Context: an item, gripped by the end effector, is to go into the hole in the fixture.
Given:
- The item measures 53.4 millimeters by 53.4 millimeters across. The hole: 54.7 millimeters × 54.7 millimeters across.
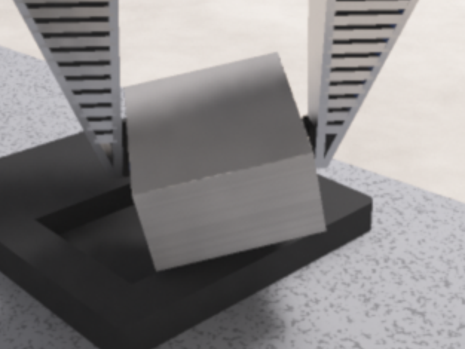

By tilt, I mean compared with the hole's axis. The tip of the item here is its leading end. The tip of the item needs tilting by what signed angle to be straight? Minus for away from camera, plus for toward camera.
+17°
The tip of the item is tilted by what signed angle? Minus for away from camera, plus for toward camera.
-17°
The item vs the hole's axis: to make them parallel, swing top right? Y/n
yes
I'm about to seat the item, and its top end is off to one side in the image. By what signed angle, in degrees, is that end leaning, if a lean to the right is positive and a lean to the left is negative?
-11°
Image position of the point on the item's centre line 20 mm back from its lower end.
(218, 146)
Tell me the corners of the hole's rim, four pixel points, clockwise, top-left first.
(33, 219), (158, 172), (259, 224), (131, 284)
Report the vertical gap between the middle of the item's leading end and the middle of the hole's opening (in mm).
15
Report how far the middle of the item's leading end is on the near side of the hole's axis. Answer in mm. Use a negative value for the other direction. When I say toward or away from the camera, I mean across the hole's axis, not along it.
8
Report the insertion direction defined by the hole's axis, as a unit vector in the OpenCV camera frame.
[-0.01, 0.96, 0.27]
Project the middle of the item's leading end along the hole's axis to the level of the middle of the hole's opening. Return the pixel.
(228, 232)
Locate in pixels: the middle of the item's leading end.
(228, 192)
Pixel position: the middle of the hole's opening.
(146, 221)
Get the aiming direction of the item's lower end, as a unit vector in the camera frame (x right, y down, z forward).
[0.17, 0.82, 0.54]
